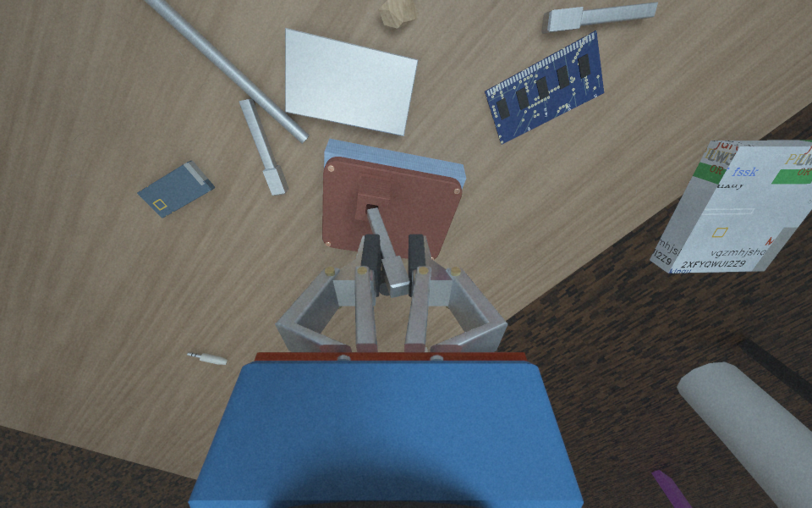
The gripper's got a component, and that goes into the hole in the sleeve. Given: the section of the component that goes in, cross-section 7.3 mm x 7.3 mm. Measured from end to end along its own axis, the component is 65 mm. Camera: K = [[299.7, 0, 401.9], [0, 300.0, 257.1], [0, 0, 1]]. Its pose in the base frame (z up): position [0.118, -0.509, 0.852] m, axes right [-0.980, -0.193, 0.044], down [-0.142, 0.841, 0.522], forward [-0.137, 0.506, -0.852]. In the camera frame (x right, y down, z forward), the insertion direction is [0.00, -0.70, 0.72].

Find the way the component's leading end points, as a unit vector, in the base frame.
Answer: [0.28, -0.20, -0.94]
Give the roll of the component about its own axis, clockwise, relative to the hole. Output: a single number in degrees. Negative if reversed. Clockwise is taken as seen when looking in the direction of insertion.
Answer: -11
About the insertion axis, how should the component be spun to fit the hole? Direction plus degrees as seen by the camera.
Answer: CW 11°
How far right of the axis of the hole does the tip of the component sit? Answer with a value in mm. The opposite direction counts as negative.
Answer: 0.8
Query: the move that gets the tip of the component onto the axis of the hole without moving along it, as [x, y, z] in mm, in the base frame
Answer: [0.8, 1.4, -0.3]
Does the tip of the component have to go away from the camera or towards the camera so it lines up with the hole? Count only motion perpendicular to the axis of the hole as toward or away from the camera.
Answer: away
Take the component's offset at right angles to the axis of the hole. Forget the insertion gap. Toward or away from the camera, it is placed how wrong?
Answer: Too much toward the camera
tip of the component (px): (372, 213)
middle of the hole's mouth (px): (371, 209)
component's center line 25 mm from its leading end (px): (381, 238)
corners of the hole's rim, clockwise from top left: (366, 203), (379, 205), (377, 215), (364, 213)
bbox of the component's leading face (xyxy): [366, 207, 378, 218]
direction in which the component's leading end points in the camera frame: [-0.28, -0.70, 0.66]
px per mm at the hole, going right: 1.5
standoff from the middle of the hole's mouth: 5.4 mm
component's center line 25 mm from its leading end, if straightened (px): (369, 238)
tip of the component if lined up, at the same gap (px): (371, 214)
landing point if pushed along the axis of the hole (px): (373, 208)
